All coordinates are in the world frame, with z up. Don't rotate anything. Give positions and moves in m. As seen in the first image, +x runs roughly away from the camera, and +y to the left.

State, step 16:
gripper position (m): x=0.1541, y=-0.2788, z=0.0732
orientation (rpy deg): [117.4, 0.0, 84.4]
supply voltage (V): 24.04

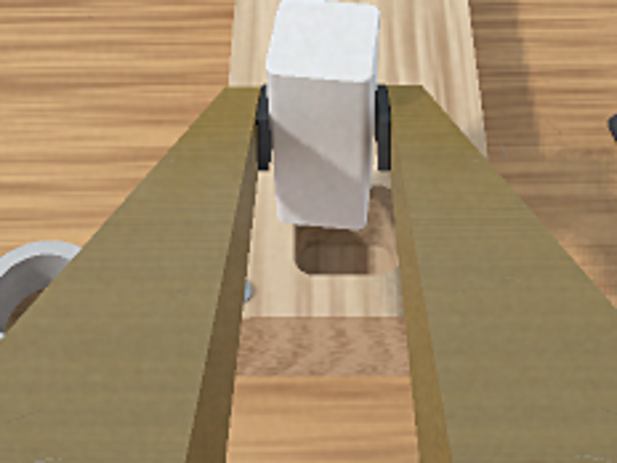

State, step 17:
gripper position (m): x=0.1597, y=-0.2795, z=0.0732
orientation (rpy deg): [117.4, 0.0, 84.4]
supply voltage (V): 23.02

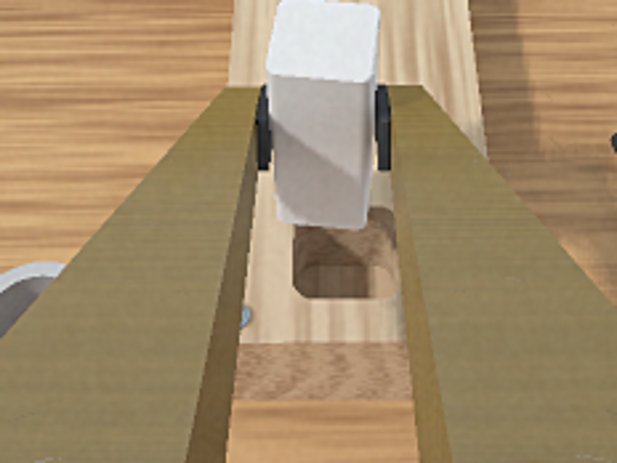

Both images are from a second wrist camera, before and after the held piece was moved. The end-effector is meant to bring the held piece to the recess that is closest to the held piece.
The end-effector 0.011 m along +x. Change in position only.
x=0.0110, y=0.0000, z=0.0000
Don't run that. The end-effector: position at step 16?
x=0.1541, y=-0.2788, z=0.0732
